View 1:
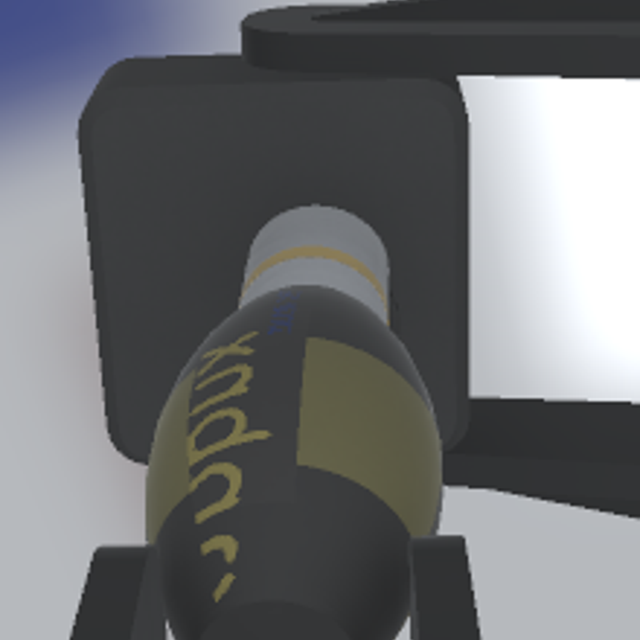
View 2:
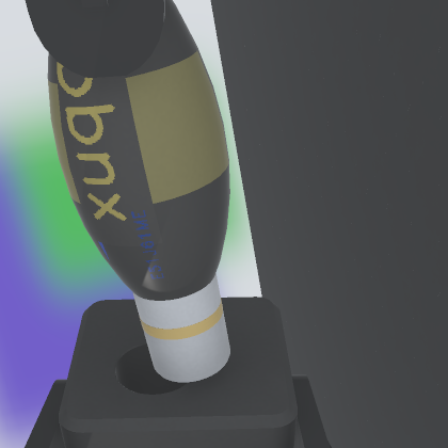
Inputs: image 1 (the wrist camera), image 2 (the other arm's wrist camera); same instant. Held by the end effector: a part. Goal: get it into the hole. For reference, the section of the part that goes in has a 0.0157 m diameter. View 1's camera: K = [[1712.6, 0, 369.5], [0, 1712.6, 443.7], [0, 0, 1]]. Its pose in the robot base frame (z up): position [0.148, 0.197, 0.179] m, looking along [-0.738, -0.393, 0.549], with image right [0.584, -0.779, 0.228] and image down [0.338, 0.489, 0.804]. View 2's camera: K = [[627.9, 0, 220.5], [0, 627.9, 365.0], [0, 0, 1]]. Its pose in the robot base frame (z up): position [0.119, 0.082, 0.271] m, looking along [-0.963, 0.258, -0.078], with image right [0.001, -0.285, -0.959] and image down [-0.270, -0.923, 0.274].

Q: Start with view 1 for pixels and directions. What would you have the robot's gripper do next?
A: Tilt the part's rear end 2° to the right and 9° toward the viewer, pivoting on its tip. Move the part 1 mm to the right and 7 mm away from the viewer. Then guide it straight in.
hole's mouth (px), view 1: (326,324)
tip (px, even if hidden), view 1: (318,266)
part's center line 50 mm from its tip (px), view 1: (289,536)
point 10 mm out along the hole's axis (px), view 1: (325,357)
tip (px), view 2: (192,358)
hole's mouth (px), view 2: (155,366)
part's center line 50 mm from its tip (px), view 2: (131,99)
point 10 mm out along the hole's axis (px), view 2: (152,326)
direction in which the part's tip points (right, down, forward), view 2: [0.16, 0.79, 0.60]
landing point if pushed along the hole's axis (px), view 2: (192,363)
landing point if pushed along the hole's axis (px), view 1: (318,263)
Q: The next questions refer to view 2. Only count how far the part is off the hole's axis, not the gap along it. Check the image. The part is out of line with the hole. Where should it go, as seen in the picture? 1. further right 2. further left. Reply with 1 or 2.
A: 2
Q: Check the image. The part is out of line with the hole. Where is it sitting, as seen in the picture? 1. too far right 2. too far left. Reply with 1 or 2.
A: 1
